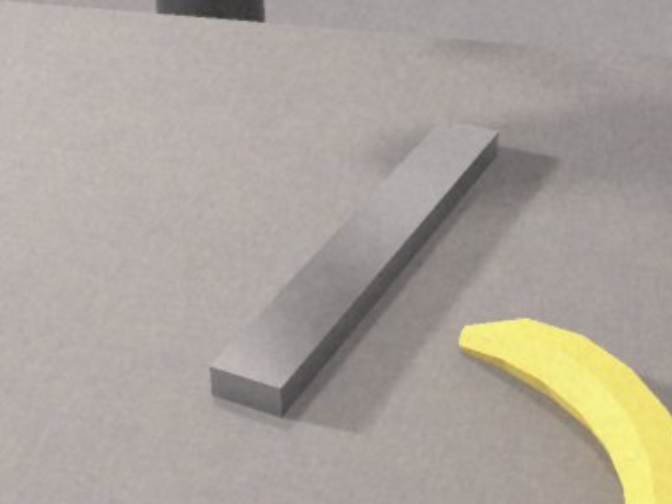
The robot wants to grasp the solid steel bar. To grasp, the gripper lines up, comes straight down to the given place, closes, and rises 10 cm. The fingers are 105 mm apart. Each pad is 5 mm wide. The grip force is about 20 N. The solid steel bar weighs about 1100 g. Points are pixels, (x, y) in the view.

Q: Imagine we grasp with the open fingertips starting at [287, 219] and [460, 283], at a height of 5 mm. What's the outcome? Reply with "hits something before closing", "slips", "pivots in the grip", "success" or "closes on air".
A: success
